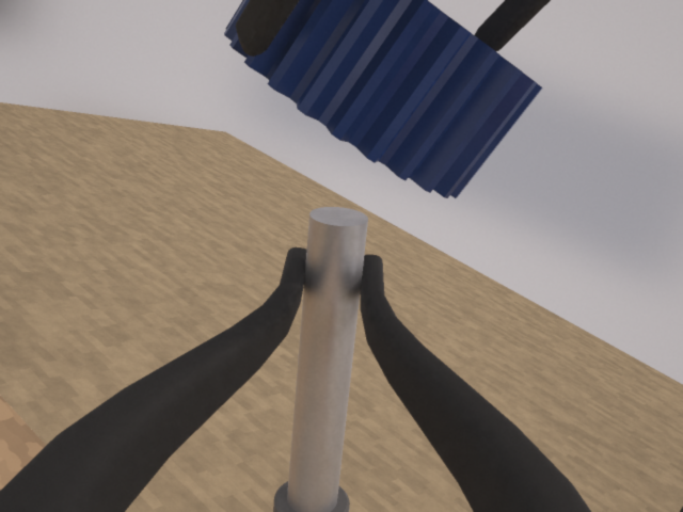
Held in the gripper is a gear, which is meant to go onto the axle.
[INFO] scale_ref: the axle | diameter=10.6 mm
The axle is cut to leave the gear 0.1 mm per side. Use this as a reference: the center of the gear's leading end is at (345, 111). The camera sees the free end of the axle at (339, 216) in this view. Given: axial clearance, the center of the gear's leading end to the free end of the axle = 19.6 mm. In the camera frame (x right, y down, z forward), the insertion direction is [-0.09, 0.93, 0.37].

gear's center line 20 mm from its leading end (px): (418, 6)
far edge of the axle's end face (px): (339, 207)
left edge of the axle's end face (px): (309, 213)
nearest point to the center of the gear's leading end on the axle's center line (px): (349, 107)
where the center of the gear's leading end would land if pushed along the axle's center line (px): (335, 223)
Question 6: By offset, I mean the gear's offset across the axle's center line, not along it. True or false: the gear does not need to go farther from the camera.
False
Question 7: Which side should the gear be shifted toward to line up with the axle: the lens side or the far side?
the far side
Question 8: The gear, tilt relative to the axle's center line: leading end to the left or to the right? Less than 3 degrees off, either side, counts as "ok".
left
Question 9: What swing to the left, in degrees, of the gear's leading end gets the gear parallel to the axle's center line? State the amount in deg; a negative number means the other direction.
-29
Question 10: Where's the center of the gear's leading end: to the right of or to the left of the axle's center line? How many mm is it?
left, 0.5 mm
